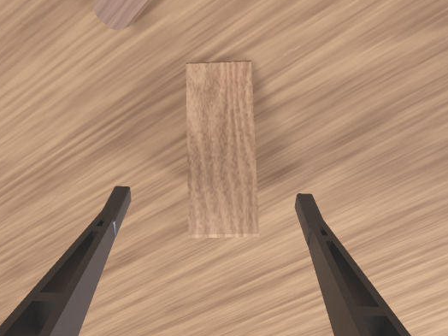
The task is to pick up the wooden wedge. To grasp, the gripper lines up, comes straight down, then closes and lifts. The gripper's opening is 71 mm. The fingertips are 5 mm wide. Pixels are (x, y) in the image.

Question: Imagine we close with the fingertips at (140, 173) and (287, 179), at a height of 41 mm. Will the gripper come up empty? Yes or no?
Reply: Yes
